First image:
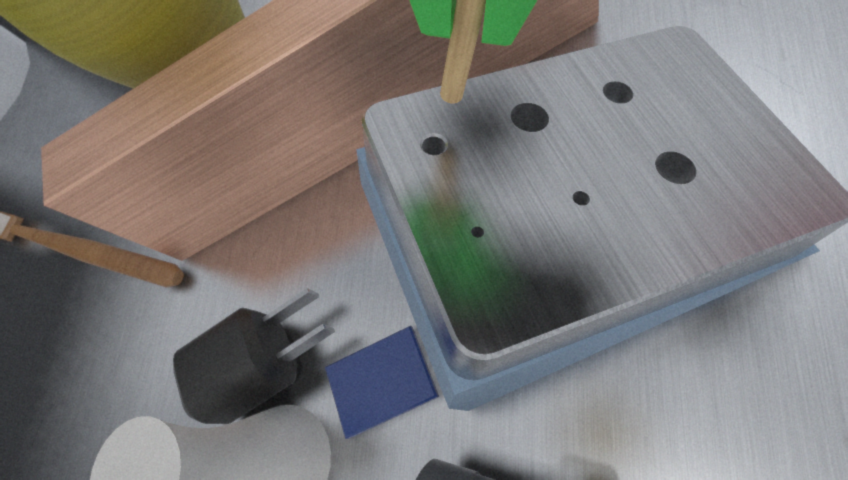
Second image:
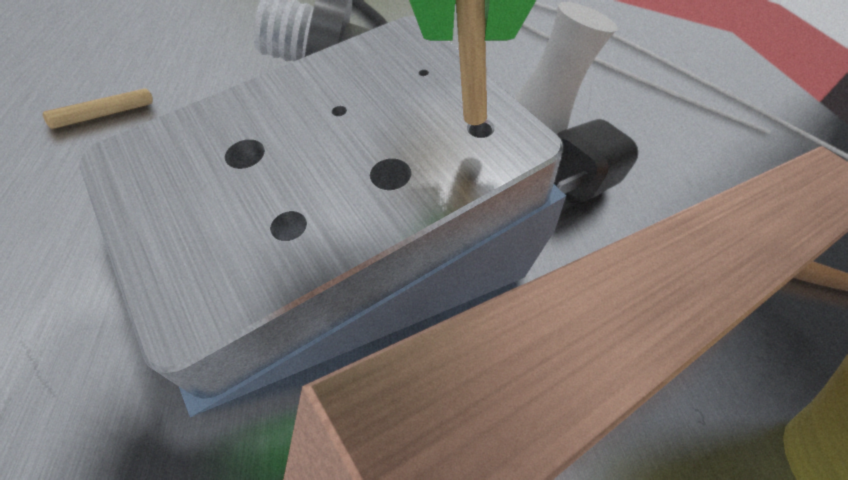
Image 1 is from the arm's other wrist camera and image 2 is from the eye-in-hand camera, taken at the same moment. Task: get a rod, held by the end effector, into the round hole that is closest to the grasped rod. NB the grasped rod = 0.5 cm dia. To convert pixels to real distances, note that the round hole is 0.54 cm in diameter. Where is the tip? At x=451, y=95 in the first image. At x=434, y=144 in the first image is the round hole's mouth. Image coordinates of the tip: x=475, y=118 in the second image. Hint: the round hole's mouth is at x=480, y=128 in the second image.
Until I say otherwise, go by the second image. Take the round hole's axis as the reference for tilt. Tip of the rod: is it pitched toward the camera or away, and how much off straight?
Toward, 4°
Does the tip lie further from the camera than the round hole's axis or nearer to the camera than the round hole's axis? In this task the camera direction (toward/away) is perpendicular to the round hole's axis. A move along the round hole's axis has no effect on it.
Nearer
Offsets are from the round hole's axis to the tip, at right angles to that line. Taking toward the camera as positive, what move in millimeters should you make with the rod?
-6.8 mm
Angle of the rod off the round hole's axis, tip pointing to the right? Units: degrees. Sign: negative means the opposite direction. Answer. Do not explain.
5
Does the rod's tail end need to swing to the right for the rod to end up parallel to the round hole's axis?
Yes
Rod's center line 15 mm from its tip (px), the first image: x=462, y=42
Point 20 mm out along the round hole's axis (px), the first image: x=439, y=76
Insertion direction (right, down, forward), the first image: [-0.03, 0.48, 0.88]
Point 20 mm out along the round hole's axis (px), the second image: x=486, y=53
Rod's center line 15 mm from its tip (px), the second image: x=472, y=53
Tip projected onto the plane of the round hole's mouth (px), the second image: x=473, y=149
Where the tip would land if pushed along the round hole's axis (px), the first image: x=448, y=124
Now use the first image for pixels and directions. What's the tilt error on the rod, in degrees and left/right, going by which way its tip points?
4° left
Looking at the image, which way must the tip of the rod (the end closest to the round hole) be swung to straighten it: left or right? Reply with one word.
right
